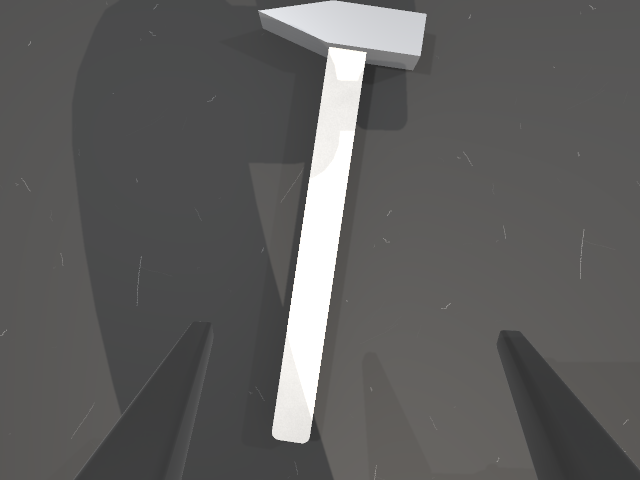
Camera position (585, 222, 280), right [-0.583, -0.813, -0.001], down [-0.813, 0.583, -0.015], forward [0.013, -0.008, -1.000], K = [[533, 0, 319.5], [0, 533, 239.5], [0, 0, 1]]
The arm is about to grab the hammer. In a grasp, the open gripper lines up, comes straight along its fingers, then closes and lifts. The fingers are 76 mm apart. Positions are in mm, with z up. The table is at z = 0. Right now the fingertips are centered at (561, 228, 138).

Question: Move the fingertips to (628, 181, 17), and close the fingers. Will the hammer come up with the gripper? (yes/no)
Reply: no

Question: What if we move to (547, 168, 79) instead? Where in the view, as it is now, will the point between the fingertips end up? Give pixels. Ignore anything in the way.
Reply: (496, 245)

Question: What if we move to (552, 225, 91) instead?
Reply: (369, 330)

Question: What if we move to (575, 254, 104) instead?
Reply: (261, 329)

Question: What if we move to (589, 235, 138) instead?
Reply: (275, 266)

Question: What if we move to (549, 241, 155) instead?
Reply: (345, 421)

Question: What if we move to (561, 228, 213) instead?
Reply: (395, 431)

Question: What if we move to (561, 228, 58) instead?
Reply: (342, 303)

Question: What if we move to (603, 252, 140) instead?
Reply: (190, 259)
